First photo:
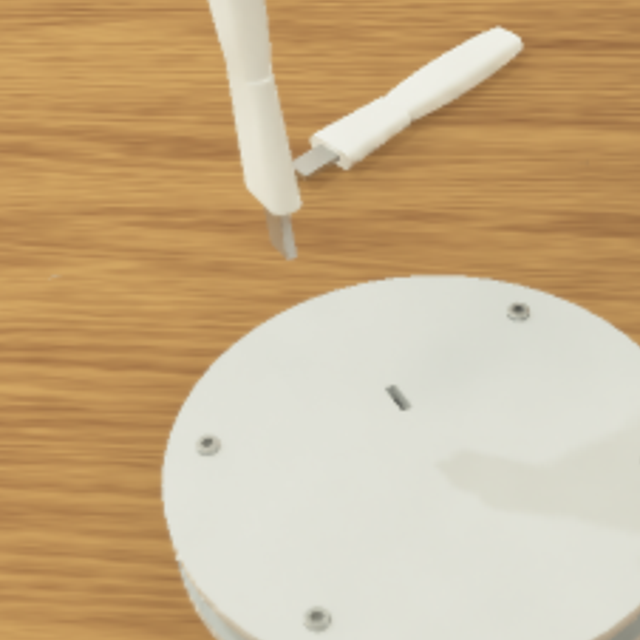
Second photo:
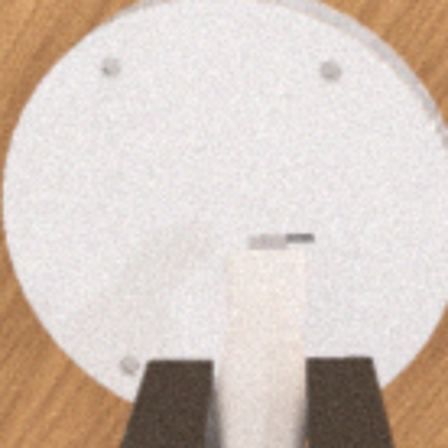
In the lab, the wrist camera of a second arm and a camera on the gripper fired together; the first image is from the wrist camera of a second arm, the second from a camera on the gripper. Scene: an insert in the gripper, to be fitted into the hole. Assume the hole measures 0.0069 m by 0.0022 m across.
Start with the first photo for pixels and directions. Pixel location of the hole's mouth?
(398, 397)
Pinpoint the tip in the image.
(283, 249)
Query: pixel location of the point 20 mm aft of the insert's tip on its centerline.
(262, 136)
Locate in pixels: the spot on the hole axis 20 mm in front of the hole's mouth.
(393, 317)
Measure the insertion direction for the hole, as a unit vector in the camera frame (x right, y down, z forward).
[0.08, 0.66, 0.75]
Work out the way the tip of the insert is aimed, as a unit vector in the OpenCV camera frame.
[0.14, 0.75, 0.65]
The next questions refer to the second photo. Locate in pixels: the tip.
(267, 239)
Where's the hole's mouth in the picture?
(297, 238)
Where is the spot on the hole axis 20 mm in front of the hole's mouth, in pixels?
(283, 279)
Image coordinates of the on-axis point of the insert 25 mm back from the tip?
(265, 304)
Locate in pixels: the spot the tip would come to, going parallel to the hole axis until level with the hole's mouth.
(300, 154)
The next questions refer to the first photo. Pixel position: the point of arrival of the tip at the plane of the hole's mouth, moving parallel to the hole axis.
(309, 432)
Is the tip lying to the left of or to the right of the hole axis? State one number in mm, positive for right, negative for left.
-16.7
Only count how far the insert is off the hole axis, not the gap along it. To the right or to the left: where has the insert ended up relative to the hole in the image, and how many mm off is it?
To the left, 16.7 mm
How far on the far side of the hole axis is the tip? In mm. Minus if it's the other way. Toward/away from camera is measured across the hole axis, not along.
-6.3
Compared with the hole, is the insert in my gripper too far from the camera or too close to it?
It's too close to the camera.
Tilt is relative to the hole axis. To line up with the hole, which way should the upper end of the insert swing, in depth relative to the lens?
Toward the lens
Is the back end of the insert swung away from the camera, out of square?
Yes
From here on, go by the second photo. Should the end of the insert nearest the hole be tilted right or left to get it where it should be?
right
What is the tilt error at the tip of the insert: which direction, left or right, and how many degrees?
Left, 8°
